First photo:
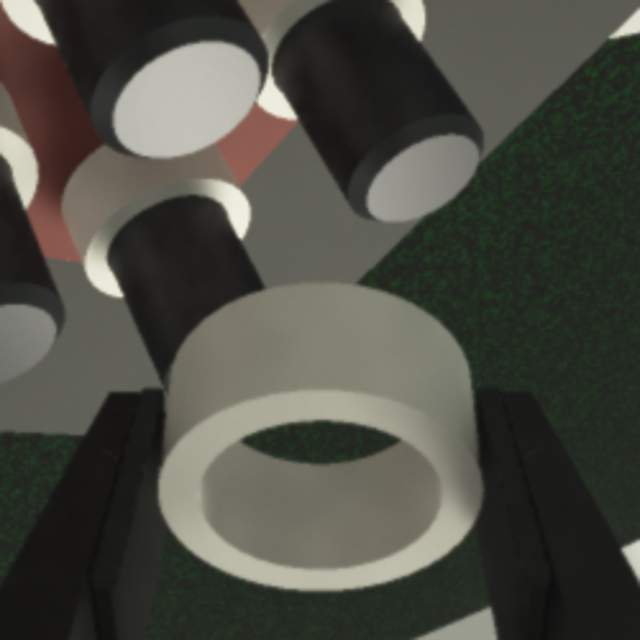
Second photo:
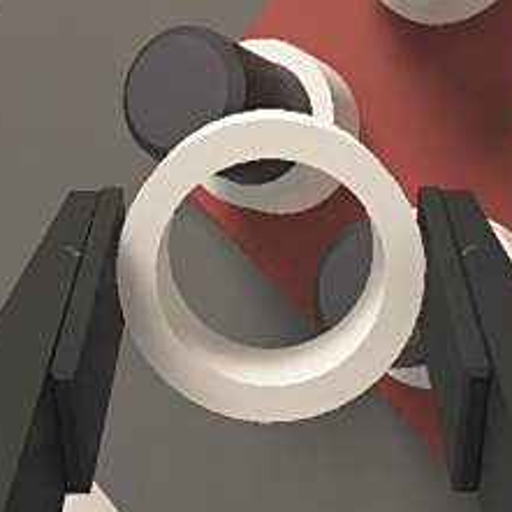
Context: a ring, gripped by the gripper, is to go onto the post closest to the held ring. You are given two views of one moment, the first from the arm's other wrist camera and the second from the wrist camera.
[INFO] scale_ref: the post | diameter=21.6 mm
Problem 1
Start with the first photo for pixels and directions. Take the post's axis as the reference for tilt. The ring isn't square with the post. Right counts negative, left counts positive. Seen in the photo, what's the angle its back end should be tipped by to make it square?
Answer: -20°

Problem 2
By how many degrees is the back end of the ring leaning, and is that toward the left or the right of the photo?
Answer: 20°, toward the left.

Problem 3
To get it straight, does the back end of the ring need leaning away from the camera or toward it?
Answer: Away from the camera

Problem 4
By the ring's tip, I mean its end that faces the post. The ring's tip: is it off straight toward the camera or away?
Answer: Away, by 21°.

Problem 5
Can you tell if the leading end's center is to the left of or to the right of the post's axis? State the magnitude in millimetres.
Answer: 2.0 mm left

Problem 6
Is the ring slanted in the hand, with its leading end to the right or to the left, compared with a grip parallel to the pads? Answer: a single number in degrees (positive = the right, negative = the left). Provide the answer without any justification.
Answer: 0

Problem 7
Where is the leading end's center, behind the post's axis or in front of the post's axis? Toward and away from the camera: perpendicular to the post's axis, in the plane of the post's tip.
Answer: Behind
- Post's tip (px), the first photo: [187, 101]
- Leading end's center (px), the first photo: [320, 392]
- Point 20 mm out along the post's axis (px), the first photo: [257, 230]
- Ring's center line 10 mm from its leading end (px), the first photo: [320, 471]
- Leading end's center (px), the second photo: [271, 248]
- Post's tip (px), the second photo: [377, 291]
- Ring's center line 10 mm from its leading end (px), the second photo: [271, 267]
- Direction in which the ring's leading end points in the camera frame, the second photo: [-0.01, -0.17, 0.98]
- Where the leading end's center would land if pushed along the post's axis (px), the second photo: [385, 266]
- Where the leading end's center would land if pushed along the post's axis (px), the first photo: [180, 125]

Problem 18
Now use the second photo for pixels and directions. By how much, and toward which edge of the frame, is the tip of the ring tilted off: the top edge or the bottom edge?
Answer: 11° toward the top edge

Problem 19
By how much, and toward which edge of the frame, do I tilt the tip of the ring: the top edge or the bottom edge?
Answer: 11° toward the bottom edge
